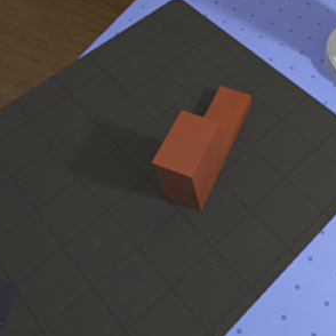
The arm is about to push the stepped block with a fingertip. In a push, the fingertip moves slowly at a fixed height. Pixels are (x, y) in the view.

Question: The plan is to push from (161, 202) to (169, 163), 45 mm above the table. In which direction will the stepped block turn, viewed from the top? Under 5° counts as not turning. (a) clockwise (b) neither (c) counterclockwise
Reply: a
